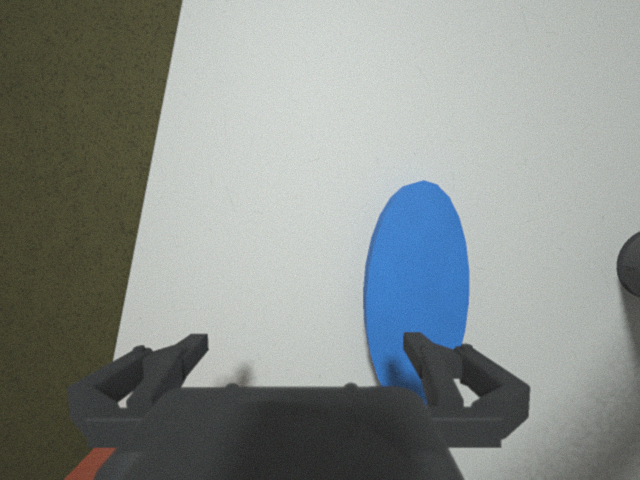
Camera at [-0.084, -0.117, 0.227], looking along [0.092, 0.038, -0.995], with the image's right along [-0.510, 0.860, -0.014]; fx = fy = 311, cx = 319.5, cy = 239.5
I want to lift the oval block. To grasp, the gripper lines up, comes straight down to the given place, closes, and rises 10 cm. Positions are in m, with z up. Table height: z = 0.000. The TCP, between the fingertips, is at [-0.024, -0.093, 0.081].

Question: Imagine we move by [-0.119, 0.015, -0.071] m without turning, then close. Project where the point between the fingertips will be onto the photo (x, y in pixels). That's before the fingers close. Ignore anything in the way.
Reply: [419, 163]

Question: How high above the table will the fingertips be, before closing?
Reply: 0.011 m

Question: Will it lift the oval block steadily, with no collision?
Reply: No
